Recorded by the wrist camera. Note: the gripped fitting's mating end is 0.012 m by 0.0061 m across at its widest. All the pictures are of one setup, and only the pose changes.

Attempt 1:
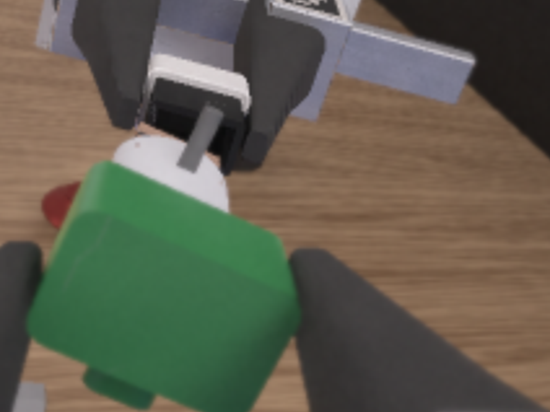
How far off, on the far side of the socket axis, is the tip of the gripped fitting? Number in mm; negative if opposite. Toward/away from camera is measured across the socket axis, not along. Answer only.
-2.8
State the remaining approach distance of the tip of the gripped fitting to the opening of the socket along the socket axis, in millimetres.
14.9 mm

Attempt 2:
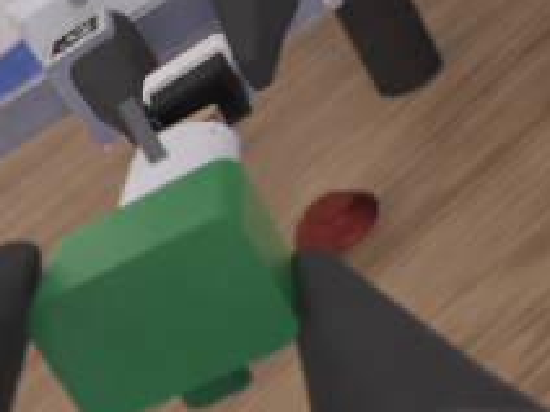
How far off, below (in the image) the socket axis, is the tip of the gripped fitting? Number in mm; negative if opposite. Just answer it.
-3.2
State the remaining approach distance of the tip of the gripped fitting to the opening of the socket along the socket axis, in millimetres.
Can't tell exactly when looking along the axis: about 13 to 31 mm. A look from the side would help.

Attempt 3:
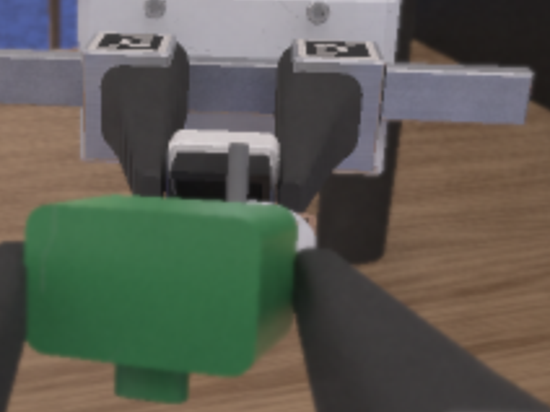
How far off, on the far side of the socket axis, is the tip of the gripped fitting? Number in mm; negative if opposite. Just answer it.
2.2
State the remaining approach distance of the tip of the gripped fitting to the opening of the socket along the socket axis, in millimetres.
6.0 mm

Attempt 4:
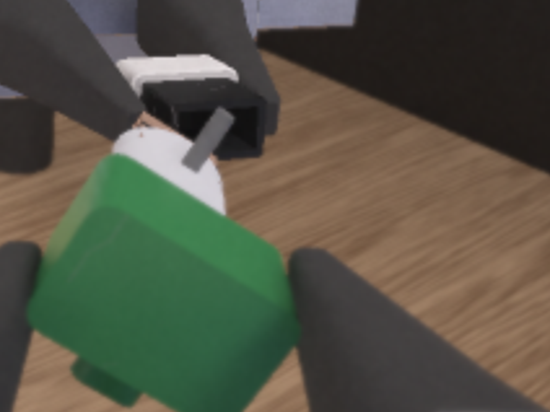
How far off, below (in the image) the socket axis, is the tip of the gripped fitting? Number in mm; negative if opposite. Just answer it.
0.4
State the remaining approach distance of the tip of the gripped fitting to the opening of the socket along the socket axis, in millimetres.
2.9 mm

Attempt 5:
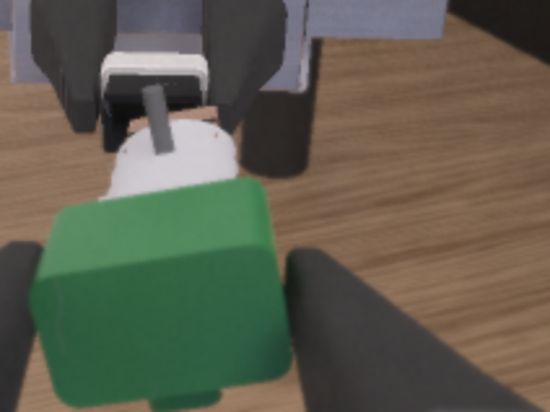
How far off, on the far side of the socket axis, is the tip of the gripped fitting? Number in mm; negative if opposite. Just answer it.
-3.0
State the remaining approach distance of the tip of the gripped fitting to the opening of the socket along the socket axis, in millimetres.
11.6 mm

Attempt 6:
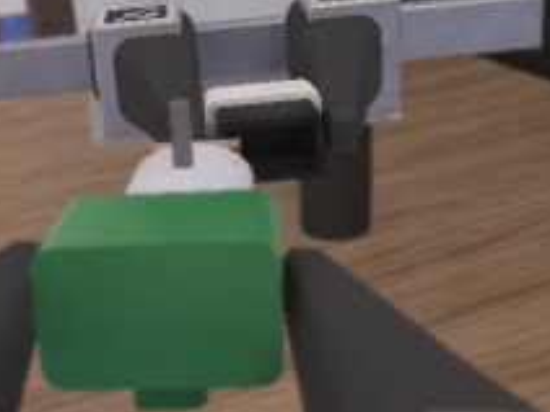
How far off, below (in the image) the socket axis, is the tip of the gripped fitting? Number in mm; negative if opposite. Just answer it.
0.9
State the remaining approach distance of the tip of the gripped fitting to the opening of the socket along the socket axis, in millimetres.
Can't tell exactly when looking along the axis: about 0 to 6 mm. A look from the side would help.

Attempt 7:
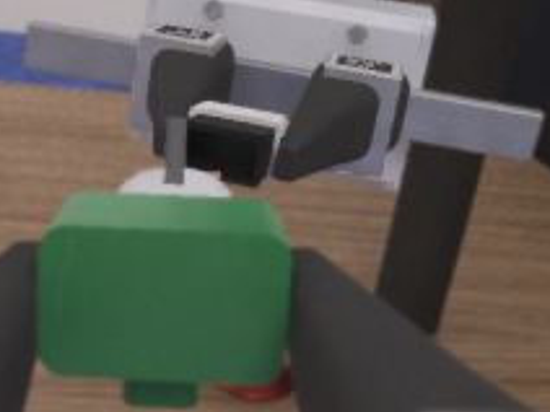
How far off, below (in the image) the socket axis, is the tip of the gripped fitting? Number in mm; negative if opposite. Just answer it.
1.1
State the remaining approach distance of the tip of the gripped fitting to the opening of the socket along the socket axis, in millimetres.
Can't tell exactly when looking along the axis: about 17 to 35 mm. A look from the side would help.

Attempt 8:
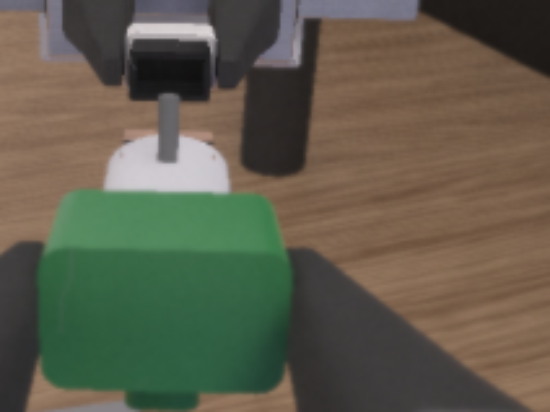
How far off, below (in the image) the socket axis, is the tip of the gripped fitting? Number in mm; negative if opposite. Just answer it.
0.0
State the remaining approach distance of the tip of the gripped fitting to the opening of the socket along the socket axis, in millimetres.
Can't tell exactly when looking along the axis: about 33 to 53 mm. A look from the side would help.
